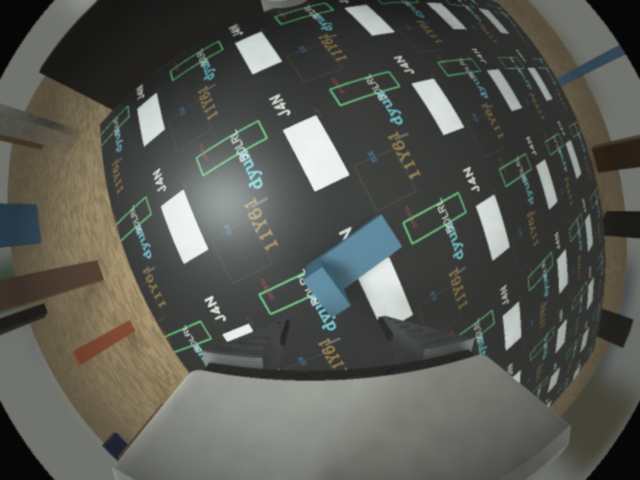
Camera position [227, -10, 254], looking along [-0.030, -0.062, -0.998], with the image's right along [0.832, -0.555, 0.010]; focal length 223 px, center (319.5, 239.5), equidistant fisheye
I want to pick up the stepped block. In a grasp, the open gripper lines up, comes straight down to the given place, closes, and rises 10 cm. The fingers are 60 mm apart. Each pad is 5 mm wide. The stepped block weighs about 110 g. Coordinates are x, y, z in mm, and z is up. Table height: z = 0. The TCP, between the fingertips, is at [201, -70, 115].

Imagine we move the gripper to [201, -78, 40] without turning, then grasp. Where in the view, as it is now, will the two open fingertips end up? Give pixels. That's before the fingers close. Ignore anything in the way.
[304, 296] and [363, 294]

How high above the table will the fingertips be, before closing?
40 mm

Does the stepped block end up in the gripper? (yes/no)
yes

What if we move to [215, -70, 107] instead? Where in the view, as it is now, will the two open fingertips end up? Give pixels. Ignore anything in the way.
[307, 307] and [391, 304]

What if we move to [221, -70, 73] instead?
[315, 289] and [385, 287]

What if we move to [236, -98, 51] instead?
[345, 297] and [404, 293]

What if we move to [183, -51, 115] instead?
[253, 313] and [342, 313]
